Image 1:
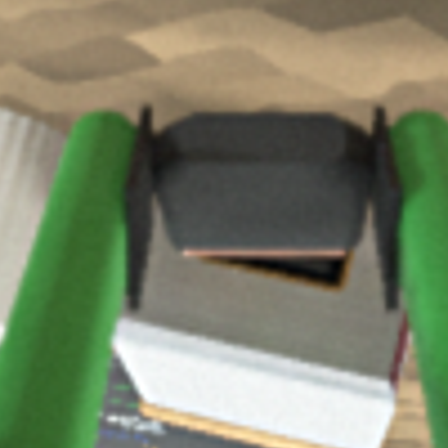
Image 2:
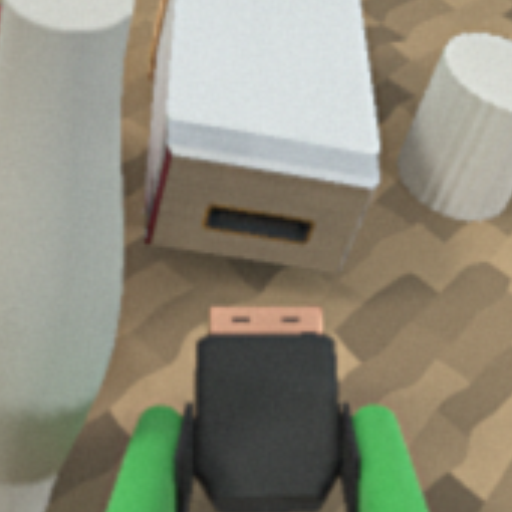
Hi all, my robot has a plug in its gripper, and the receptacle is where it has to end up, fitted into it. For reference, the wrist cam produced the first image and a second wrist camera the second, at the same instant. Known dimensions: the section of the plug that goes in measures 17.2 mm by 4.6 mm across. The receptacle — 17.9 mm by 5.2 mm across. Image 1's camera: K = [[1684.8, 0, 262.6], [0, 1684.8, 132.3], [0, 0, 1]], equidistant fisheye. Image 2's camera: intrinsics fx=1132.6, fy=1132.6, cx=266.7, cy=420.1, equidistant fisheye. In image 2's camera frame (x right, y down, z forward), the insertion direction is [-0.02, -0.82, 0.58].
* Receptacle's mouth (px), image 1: [274, 252]
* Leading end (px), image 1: [265, 236]
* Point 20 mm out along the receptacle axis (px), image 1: [273, 210]
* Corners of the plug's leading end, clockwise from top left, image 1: [186, 216], [344, 215], [344, 256], [186, 256]
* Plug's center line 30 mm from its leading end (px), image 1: [262, 150]
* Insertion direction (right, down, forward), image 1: [0.02, 0.31, 0.95]
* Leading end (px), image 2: [265, 315]
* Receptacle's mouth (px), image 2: [258, 224]
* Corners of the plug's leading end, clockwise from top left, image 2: [209, 306], [321, 305], [320, 324], [210, 325]
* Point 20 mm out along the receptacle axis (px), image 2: [260, 313]
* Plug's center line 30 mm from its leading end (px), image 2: [267, 482]
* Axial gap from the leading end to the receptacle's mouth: 24 mm
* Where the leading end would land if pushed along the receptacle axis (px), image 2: [263, 207]
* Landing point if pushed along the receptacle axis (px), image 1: [268, 284]
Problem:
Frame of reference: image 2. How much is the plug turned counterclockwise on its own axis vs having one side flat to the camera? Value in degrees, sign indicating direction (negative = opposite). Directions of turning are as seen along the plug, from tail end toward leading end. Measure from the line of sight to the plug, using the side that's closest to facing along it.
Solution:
-0.4
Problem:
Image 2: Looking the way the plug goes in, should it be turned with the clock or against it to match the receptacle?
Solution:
With it
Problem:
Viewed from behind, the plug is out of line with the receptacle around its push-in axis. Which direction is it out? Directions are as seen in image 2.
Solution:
Counterclockwise
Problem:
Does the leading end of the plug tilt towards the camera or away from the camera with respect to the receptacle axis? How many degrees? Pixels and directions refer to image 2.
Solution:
Towards, 0.9 degrees
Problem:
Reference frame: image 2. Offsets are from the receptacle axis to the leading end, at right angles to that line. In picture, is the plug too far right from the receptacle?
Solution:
Yes
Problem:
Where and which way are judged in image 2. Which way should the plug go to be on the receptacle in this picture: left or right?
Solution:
left
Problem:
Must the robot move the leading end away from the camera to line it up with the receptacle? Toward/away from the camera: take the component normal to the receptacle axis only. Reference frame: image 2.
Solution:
Yes
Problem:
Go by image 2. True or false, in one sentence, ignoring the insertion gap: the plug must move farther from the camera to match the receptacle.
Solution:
True, it must move farther from the camera.
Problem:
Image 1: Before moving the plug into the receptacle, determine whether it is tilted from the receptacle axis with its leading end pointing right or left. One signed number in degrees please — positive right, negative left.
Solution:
-0.3
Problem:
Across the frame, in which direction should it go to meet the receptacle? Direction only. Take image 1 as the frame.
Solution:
right
